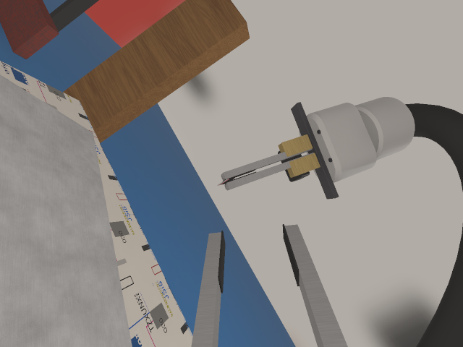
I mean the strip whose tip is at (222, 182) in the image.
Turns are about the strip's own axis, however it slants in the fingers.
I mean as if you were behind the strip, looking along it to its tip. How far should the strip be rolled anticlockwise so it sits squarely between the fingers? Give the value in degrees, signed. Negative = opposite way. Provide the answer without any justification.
12

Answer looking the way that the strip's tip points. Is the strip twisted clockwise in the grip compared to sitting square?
yes

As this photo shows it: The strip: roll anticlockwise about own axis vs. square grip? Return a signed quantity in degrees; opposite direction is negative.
12
